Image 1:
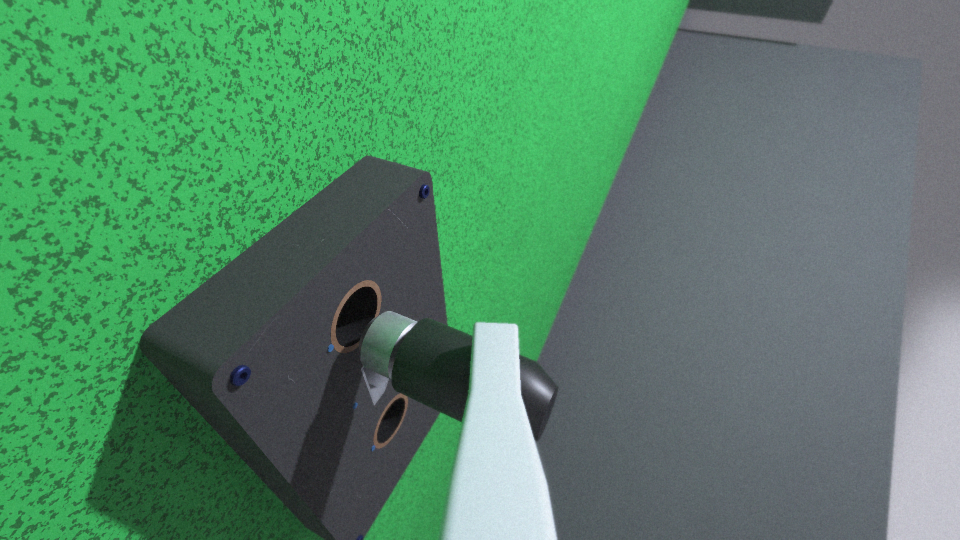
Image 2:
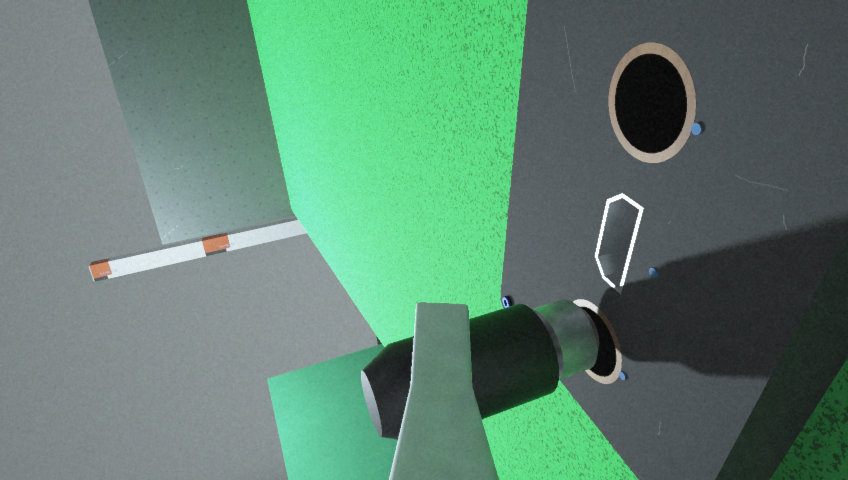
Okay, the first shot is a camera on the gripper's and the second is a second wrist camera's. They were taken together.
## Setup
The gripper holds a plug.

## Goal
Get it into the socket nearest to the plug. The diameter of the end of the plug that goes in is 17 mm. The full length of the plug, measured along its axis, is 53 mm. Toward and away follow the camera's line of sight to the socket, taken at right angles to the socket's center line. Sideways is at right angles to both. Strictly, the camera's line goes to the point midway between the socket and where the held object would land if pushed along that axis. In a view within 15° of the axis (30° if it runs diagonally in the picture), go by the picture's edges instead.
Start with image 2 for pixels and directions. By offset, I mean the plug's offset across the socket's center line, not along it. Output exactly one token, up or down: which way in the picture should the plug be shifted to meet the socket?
down

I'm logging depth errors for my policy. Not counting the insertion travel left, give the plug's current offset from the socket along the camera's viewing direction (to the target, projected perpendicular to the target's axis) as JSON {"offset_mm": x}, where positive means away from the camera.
{"offset_mm": -5}

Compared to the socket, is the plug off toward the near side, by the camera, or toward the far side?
Toward the near side, 5 mm.

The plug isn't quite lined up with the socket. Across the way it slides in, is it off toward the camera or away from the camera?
toward
